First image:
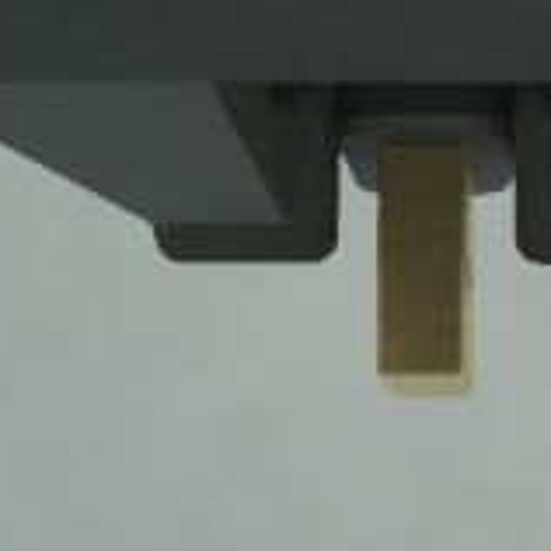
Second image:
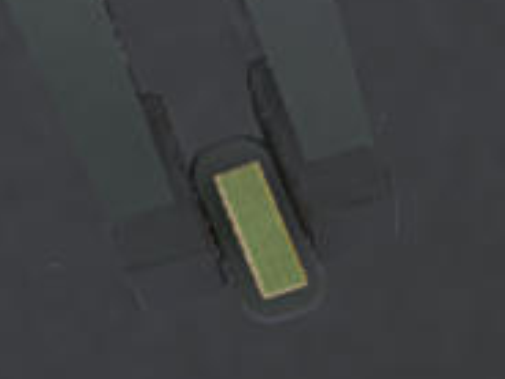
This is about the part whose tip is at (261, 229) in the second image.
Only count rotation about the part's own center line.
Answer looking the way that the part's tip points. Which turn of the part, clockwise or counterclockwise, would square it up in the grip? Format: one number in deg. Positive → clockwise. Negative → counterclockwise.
-2
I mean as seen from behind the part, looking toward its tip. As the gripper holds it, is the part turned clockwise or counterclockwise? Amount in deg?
2° clockwise
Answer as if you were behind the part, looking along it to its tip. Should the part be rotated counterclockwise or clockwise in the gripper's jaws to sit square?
counterclockwise
